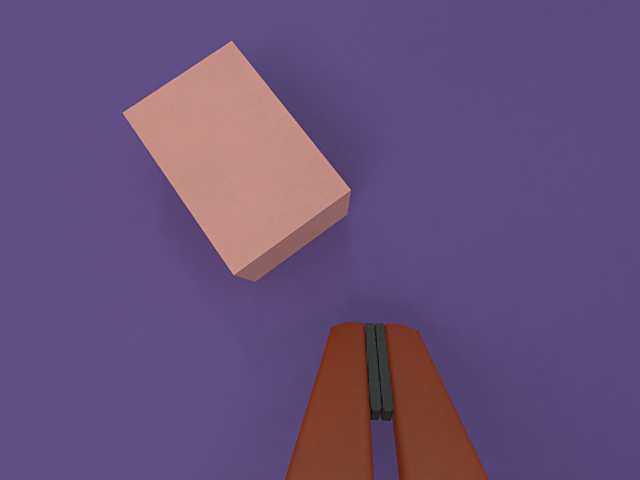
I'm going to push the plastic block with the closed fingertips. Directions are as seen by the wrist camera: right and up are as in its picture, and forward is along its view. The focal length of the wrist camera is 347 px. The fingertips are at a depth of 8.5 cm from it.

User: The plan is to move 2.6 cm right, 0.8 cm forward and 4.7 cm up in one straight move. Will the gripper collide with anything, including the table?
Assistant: No.

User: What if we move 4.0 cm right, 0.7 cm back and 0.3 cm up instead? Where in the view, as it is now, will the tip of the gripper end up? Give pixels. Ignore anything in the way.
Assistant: (556, 321)
